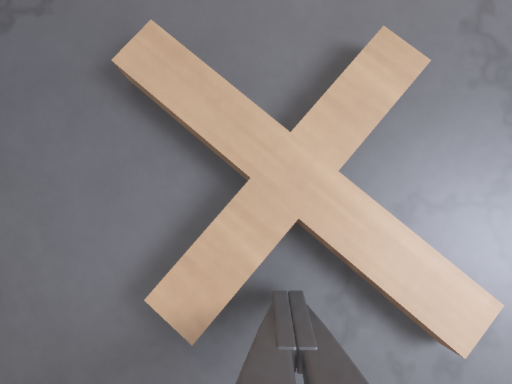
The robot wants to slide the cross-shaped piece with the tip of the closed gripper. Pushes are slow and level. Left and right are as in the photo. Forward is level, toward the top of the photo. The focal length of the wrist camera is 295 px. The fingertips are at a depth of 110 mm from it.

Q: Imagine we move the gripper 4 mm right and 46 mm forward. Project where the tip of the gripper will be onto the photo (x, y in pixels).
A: (296, 177)

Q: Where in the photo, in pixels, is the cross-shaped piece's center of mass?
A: (292, 178)

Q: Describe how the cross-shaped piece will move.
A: It slides along with almost no turn.

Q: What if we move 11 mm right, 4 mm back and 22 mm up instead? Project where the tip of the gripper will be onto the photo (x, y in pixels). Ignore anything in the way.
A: (331, 331)
